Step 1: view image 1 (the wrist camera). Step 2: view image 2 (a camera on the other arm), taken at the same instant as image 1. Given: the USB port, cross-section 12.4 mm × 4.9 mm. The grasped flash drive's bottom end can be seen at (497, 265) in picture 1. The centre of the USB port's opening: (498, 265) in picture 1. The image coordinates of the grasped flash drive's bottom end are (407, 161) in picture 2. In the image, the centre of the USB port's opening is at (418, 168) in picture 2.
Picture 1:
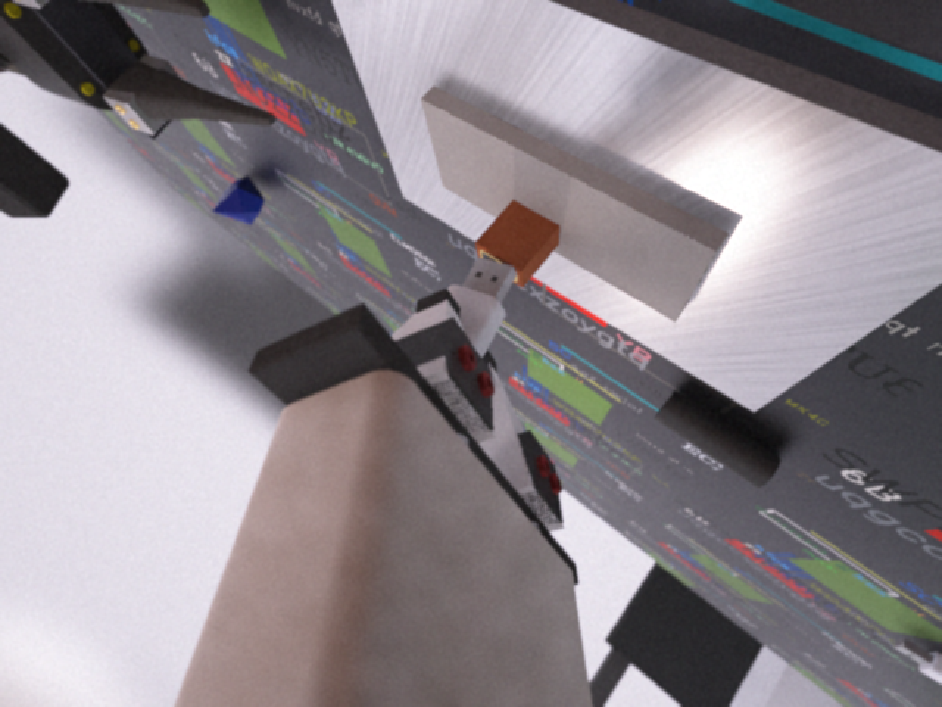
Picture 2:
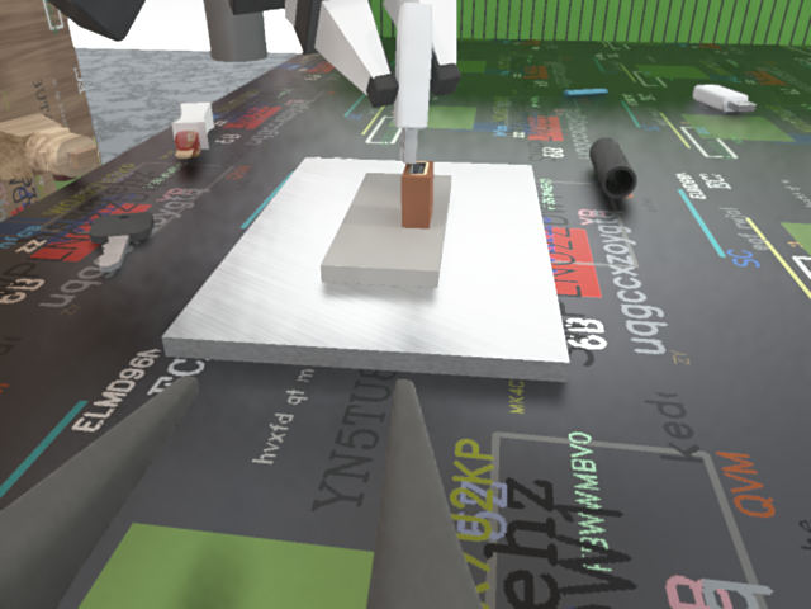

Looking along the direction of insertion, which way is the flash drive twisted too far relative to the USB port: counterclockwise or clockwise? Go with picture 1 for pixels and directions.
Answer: counterclockwise
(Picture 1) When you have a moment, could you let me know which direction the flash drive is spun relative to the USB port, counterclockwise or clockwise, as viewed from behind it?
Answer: Counterclockwise
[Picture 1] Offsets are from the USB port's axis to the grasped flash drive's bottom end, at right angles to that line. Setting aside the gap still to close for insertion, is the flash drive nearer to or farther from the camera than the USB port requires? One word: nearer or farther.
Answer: nearer
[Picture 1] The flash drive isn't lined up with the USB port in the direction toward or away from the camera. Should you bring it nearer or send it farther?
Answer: Farther
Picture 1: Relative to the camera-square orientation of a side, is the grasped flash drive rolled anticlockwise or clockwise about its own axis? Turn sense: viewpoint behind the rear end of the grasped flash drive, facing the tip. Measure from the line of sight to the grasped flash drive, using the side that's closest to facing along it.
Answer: Anticlockwise
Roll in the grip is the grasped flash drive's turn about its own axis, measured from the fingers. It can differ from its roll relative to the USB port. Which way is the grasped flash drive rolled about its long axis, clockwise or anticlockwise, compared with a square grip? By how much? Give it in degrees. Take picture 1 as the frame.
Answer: Clockwise, 18°
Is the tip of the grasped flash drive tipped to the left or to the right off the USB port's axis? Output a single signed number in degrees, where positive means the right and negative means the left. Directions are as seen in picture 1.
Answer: -10
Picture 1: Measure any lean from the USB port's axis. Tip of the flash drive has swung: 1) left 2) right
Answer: 1
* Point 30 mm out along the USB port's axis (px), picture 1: (434, 339)
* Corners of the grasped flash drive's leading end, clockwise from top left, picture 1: (478, 256), (513, 265), (517, 274), (483, 265)
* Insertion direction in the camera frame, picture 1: [0.62, -0.75, 0.23]
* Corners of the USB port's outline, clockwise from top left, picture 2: (412, 162), (426, 162), (423, 174), (409, 173)
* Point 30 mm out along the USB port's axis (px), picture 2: (419, 78)
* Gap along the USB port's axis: 1.7 mm
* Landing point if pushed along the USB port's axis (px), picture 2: (407, 166)
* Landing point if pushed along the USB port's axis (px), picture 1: (501, 261)
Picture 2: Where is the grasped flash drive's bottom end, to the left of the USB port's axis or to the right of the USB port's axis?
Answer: Left
